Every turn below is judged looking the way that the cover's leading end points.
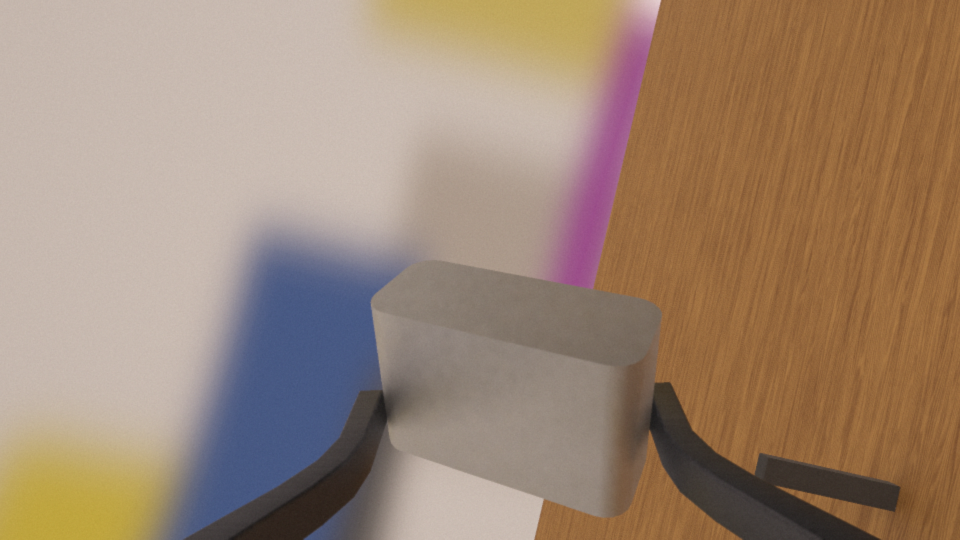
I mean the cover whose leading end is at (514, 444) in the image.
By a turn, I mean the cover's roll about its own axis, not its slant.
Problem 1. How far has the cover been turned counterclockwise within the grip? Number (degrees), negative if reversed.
-23
